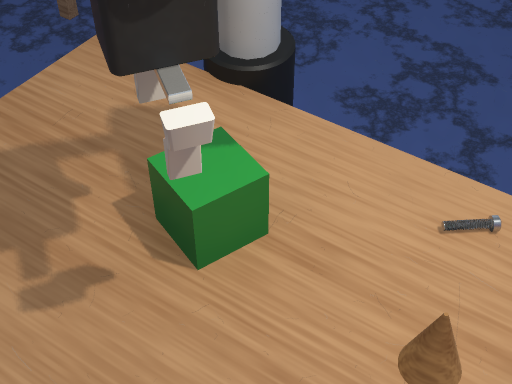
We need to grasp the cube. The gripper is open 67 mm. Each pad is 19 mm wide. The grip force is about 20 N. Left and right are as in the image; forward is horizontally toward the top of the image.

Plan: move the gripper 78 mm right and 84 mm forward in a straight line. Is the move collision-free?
Yes.
